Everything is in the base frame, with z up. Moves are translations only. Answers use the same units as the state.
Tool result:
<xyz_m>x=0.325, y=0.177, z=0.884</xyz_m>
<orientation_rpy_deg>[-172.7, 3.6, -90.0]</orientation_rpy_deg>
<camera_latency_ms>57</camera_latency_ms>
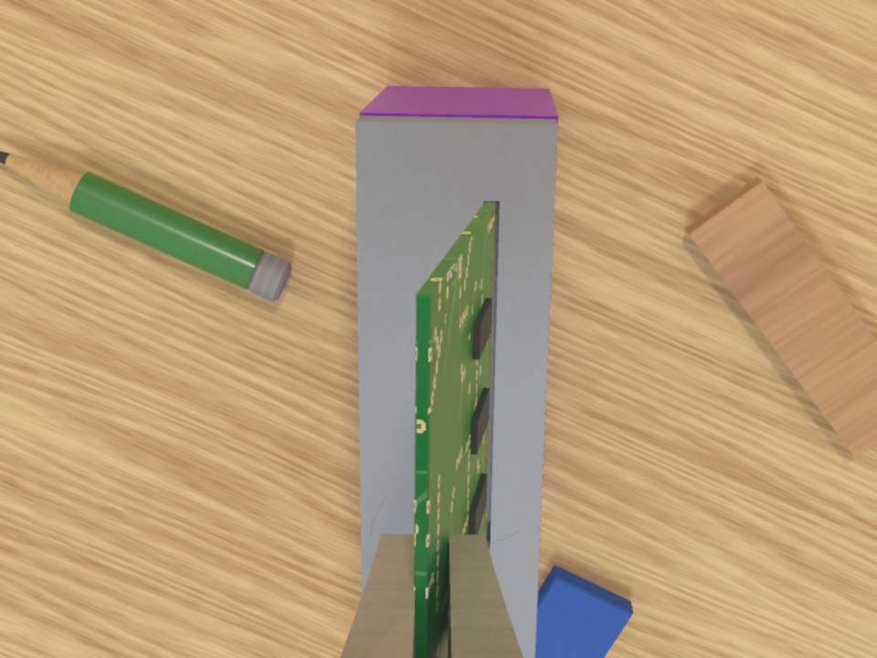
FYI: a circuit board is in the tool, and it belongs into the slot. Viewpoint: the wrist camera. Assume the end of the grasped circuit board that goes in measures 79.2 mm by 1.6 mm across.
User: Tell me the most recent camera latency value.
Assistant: 57 ms
